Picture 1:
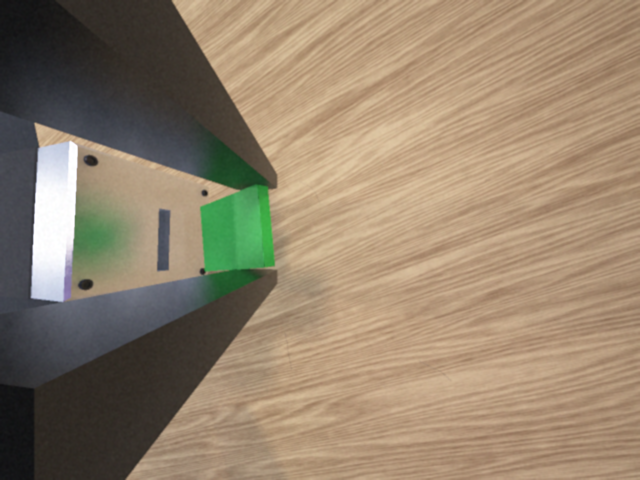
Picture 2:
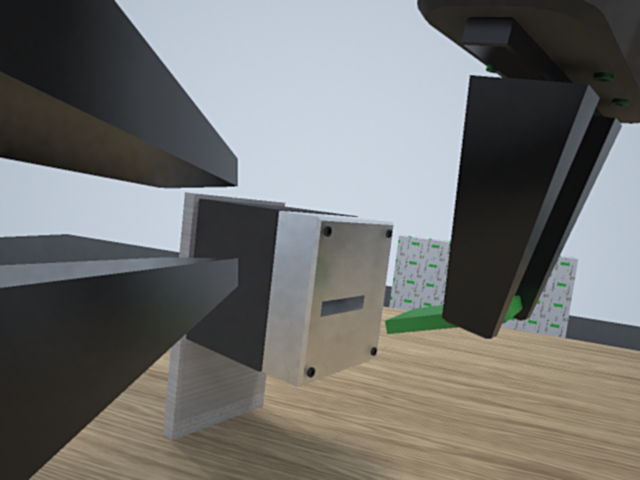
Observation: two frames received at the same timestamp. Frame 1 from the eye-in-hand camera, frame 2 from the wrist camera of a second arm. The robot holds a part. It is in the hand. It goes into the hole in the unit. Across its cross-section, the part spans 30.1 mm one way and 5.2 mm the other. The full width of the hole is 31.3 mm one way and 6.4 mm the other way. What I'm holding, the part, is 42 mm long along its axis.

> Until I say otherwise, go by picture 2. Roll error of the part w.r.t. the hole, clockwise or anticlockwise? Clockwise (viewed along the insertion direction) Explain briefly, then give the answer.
Across its leading end, its midline runs from (400, 313) to (402, 326)
Matched to the hole, that would run from (400, 313) to (402, 327)
So it's rolled about 2° anticlockwise
So: anticlockwise
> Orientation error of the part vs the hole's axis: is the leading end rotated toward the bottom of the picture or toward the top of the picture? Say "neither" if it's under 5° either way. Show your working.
Leading end at (401, 320)
30 mm back along its center line: (478, 312)
If it were straight, that would be at (476, 341)
The difference has a component of 28.8 px toward the top of the picture
At about 2.81 px/mm, that's 28.8 / 2.81 = 10.2 mm
Its back end leans asin(10.2 / 30) = 20° that way, so its leading end points toward the bottom of the picture
So: down
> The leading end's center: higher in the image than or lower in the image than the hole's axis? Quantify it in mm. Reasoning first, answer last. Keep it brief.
Leading end at (401, 320), hole at (343, 305)
Gap along the axis ≈ 28.0 mm
Pushed straight in, it lands at (344, 304)
Its miss has a component of 1.2 px toward the top of the picture
Scale that way ≈ 2.34 px/mm
Offset = 1.2 / 2.34 = 0.5 mm
So: higher, 0.5 mm
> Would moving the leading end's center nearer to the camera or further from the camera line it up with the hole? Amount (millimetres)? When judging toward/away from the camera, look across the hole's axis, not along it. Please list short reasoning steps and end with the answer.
Picture 2: leading end at (401, 320), hole at (343, 305)
Picture 1: leading end at (207, 238), hole at (163, 239)
Let g be the gap along the axis, d the offset away from picture 2's camera, and s the offset downward in picture 2
s ≈ -0.5 mm
In picture 2 it looks 23.5 mm out along the axis: 0.83 g + 0.55 d = 23.5
In picture 1 it looks -0.4 mm across the axis (down is positive): -0.96 d + 0.29 s = -0.4
Solving: g = 28.1 mm, d = 0.3 mm
So: nearer, 0.3 mm
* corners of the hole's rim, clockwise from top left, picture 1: (158, 208), (170, 210), (168, 270), (156, 271)
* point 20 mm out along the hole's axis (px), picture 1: (194, 239)
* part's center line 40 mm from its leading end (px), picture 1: (262, 226)
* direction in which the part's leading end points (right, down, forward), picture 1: [-0.79, 0.11, 0.60]
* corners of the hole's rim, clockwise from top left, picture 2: (322, 301), (364, 295), (363, 308), (320, 317)
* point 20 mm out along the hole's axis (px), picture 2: (383, 316)
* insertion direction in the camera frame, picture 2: [-0.78, -0.15, 0.61]
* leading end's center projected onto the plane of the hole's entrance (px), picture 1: (163, 239)
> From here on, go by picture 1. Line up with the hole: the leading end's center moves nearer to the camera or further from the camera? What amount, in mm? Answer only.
further, 0.4 mm
